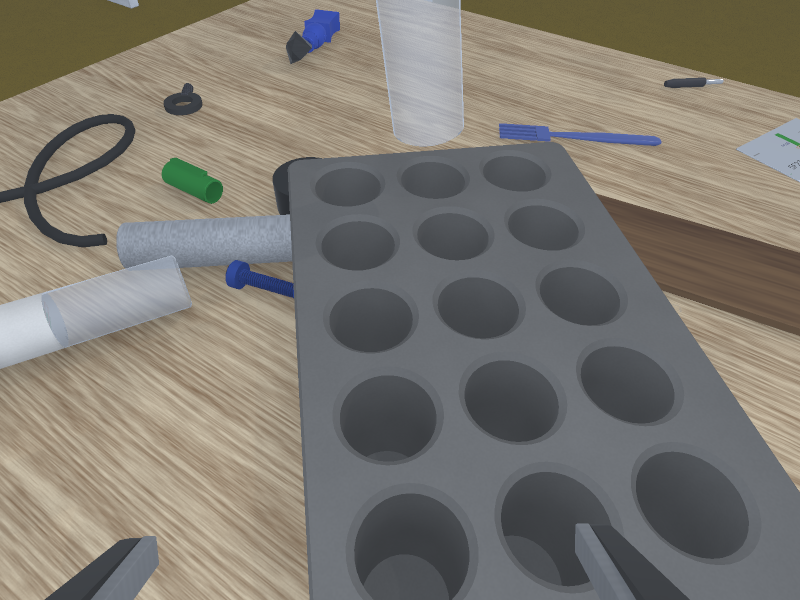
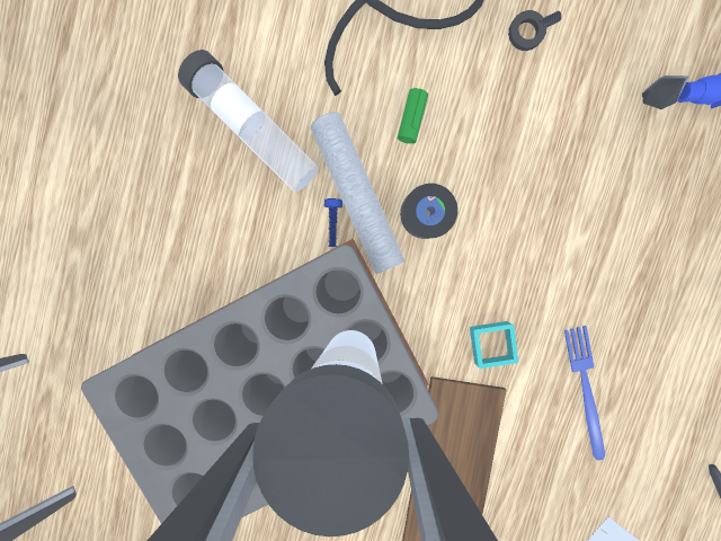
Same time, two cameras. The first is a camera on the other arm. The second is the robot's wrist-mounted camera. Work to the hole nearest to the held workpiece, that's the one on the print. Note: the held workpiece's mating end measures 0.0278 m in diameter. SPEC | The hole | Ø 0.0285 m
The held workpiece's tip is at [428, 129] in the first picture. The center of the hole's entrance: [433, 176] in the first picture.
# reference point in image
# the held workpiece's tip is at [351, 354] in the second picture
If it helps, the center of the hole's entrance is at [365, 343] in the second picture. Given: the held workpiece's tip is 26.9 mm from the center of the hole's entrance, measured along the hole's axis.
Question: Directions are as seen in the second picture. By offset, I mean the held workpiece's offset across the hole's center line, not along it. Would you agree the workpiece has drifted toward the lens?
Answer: Yes
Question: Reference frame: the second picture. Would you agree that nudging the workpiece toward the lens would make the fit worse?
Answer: Yes
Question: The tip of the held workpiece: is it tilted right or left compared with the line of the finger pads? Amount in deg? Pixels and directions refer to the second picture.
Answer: Right, 0.2°
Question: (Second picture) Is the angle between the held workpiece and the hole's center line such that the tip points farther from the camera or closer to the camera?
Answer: Farther
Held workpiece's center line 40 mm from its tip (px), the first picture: [419, 21]
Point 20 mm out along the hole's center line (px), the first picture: [436, 135]
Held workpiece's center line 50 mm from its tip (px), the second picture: [346, 375]
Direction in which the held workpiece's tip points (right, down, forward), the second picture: [0.01, 0.07, 1.00]
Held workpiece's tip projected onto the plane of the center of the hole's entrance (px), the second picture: [352, 341]
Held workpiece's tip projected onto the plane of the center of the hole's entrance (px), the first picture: [424, 186]
